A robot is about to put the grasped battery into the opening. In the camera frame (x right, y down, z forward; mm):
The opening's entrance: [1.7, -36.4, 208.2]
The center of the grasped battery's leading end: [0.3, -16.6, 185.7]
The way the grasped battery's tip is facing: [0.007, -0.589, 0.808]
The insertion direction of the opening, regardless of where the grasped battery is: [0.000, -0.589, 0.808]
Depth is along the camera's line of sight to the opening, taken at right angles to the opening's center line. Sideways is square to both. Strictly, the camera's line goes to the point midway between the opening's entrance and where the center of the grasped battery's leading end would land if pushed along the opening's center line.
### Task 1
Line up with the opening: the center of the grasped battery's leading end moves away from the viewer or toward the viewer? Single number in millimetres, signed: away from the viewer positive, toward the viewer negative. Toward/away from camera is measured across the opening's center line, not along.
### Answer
-2.7
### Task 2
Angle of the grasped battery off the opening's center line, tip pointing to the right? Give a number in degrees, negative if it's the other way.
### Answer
0
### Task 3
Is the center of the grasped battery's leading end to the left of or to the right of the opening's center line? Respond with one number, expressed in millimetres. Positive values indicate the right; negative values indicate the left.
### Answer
-1.4
